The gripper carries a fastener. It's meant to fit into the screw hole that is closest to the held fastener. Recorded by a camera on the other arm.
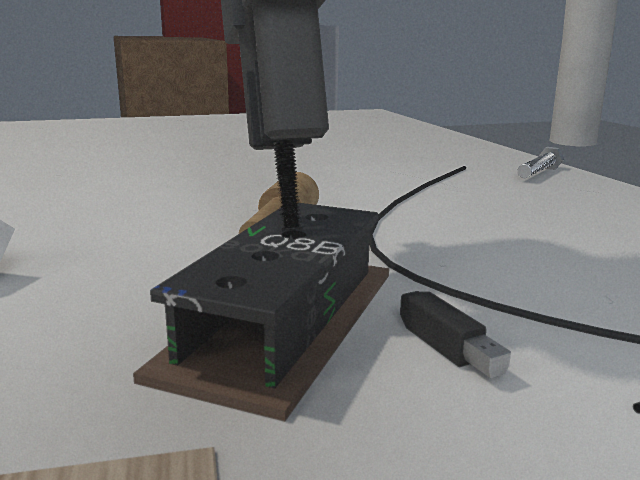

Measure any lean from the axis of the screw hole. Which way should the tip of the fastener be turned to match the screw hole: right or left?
Left
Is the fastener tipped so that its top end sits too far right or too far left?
left
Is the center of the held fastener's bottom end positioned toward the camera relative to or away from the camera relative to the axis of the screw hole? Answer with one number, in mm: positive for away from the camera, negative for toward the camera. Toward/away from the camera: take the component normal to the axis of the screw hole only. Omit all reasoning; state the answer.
2.0
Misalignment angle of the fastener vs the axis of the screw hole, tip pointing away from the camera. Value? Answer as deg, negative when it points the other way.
-18.2
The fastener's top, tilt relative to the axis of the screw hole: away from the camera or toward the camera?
Away
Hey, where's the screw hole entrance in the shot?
x=293, y=234
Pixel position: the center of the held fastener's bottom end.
x=292, y=229
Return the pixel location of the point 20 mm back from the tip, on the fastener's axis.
x=286, y=173
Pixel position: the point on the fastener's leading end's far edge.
x=292, y=229
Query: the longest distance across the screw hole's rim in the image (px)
25
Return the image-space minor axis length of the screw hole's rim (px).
8
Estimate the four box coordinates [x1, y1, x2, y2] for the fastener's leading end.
[281, 228, 302, 230]
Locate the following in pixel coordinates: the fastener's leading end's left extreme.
x=281, y=230
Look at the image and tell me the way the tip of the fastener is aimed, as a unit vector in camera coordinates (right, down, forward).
[0.09, 1.00, 0.02]
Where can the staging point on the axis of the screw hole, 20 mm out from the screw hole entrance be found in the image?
x=293, y=180
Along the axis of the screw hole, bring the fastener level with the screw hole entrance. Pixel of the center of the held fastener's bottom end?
x=292, y=232
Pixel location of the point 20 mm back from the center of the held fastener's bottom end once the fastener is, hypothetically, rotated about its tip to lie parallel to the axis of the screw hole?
x=292, y=175
